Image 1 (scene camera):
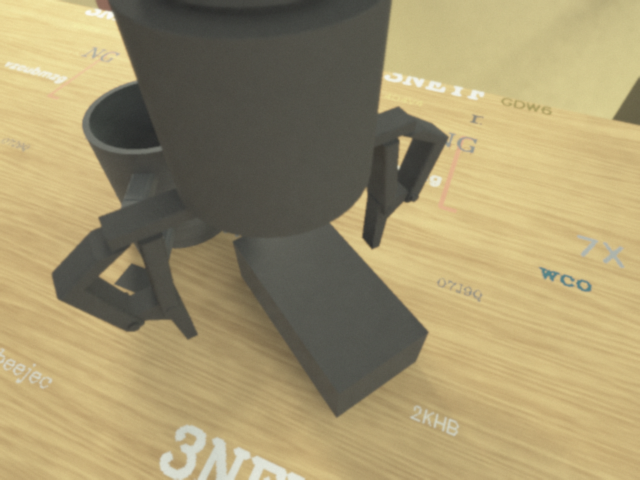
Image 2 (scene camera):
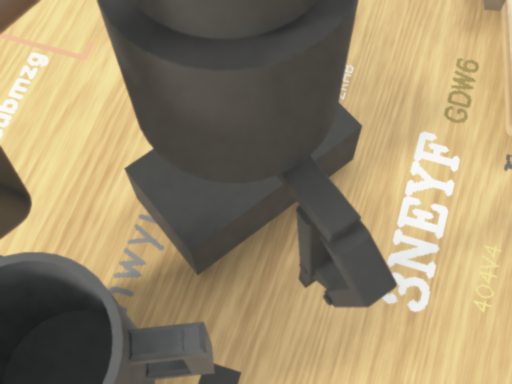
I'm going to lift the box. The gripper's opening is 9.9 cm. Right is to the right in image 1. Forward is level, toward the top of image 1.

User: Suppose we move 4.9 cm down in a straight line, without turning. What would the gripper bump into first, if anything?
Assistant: The table
